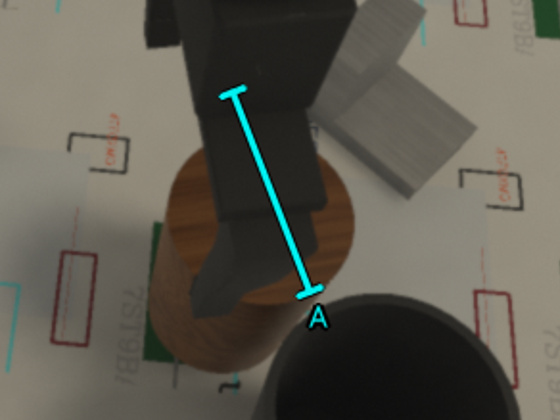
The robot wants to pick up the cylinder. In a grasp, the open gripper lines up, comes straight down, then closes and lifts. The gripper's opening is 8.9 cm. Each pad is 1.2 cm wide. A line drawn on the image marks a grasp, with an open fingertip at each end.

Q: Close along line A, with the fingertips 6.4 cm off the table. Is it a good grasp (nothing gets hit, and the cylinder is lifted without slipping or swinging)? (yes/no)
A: no
